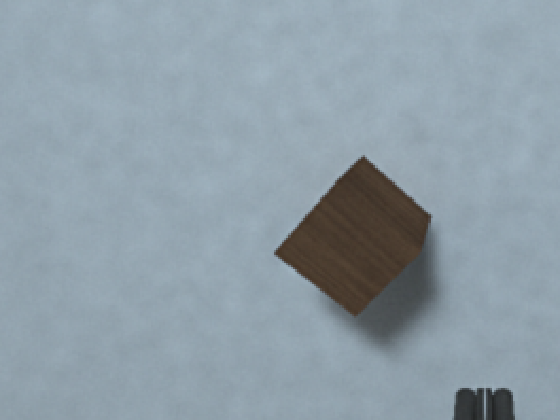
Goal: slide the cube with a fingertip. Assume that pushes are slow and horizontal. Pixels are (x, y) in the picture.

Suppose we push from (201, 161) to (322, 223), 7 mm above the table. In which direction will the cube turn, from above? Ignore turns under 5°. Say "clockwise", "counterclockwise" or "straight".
counterclockwise
